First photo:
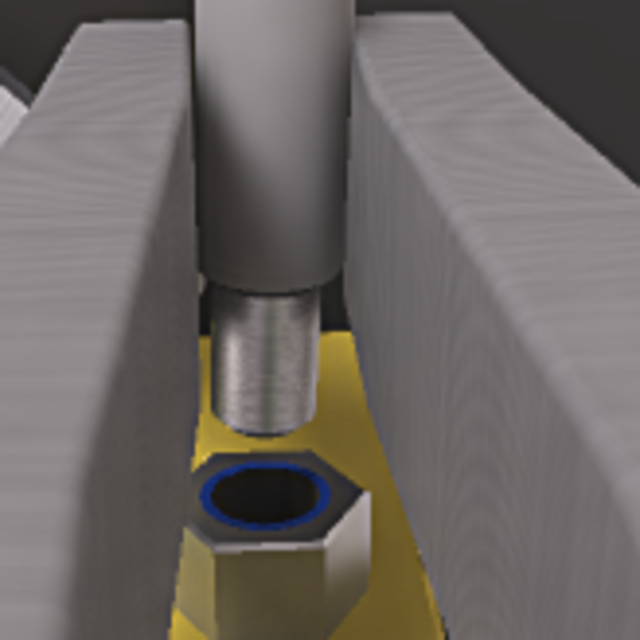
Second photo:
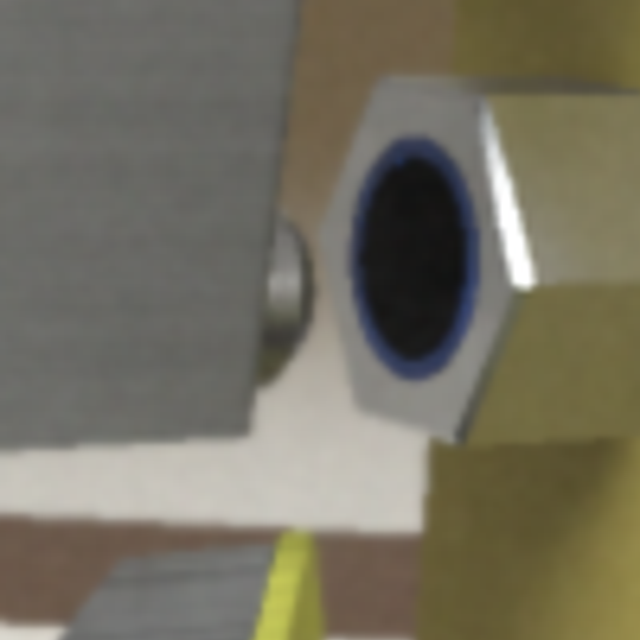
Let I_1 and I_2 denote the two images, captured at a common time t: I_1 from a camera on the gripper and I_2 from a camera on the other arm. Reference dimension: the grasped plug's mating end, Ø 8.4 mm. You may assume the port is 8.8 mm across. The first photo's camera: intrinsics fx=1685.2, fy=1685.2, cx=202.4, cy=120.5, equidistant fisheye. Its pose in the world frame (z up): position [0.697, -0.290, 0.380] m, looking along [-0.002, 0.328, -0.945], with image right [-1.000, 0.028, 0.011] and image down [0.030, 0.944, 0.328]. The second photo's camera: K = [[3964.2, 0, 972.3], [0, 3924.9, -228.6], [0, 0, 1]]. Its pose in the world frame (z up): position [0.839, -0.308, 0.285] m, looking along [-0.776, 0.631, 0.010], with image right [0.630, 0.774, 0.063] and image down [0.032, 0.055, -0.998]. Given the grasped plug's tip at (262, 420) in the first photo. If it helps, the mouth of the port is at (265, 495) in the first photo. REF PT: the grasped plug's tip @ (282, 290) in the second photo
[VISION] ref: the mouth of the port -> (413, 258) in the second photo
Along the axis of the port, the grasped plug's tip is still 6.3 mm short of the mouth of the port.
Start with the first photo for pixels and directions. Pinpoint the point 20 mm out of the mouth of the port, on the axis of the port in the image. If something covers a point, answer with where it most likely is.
(262, 270)

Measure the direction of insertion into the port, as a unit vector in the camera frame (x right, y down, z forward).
[0.03, 0.94, 0.33]

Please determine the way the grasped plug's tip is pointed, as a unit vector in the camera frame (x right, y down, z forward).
[-0.01, 0.94, 0.33]

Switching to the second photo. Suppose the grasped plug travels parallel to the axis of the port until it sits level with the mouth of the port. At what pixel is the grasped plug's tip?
(413, 286)

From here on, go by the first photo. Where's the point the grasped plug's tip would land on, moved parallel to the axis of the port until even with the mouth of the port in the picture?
(263, 487)

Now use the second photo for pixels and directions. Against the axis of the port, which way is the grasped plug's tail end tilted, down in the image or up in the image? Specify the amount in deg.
0 deg

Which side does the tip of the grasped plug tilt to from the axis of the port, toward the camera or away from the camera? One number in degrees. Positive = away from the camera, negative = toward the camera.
-2
